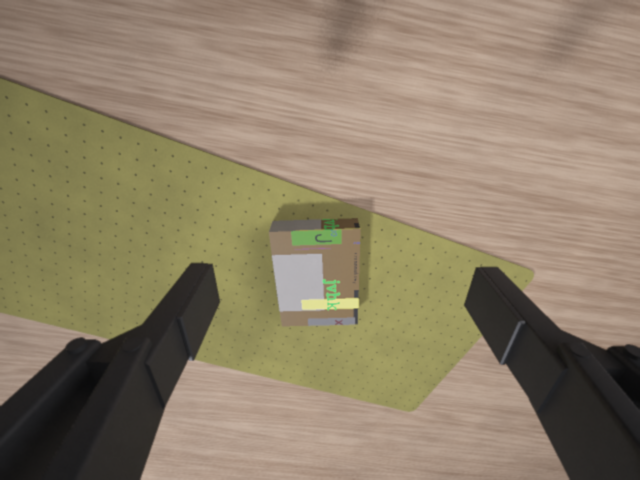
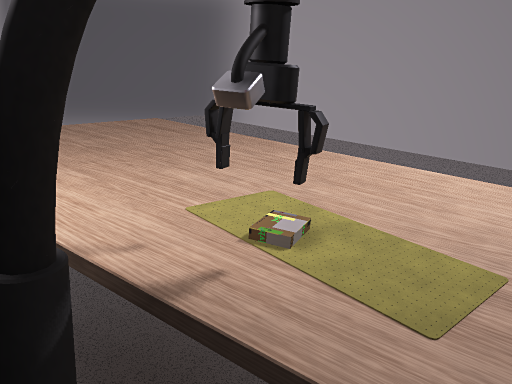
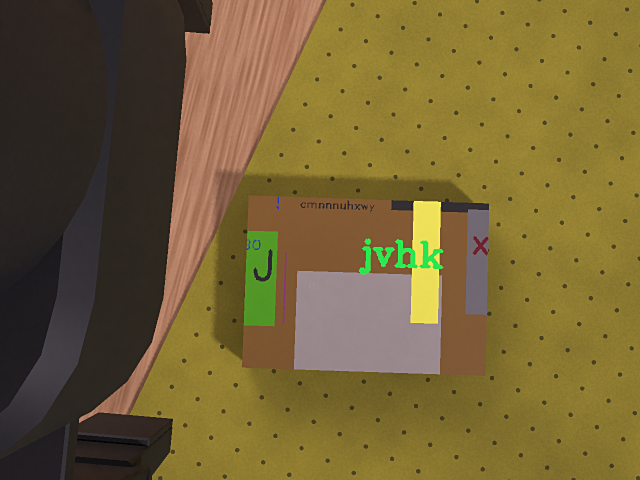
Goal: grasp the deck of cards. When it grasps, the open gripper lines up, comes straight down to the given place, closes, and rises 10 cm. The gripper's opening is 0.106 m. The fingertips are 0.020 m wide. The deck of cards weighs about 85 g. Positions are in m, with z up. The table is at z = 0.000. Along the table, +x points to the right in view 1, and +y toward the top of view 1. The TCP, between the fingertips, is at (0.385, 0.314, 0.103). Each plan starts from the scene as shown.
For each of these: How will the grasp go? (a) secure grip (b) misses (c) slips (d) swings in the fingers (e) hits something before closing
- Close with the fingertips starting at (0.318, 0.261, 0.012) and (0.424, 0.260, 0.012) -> a
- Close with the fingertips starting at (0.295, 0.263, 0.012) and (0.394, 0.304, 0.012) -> e
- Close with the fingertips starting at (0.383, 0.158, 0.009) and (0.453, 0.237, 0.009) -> b
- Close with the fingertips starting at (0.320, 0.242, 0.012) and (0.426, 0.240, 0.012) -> a
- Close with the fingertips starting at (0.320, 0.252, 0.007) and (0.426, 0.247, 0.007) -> a
